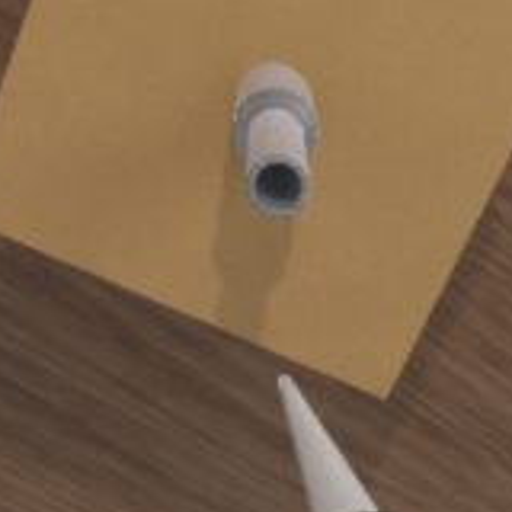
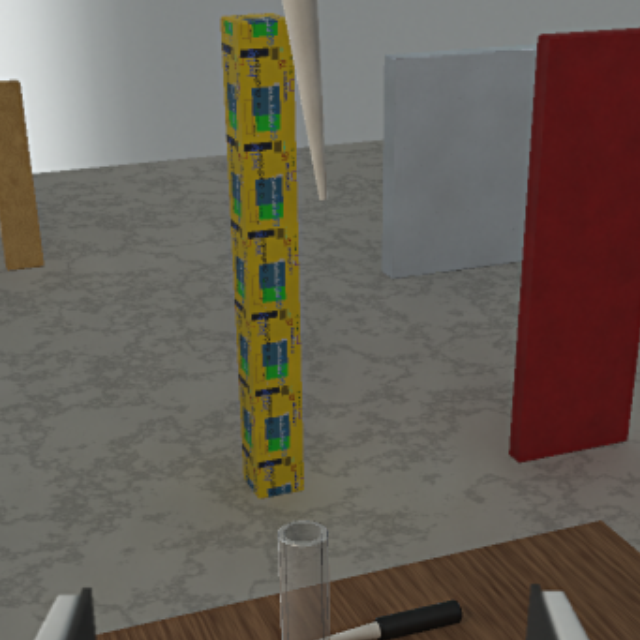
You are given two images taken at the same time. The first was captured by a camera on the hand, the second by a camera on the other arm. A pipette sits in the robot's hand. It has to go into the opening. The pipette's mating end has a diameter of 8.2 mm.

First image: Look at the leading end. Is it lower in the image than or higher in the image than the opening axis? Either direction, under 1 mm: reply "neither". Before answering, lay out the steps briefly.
Leading end at x=284, y=380, opening at x=278, y=186
Gap along the axis ≈ 75.8 mm
Pushed straight in, it lands at x=278, y=238
Its miss has a component of 52.5 px down in the image
Scale that way ≈ 5.33 px/mm
Offset = 52.5 / 5.33 = 9.8 mm
=> Lower
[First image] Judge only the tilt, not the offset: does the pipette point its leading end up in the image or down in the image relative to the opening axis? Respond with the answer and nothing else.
Up
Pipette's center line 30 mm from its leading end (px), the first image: x=328, y=479
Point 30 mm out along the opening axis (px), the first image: x=280, y=226
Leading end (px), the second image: x=323, y=199
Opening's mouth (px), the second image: x=303, y=532
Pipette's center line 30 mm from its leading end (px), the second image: x=305, y=46
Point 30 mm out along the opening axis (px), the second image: x=300, y=415
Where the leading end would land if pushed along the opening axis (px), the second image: x=327, y=514
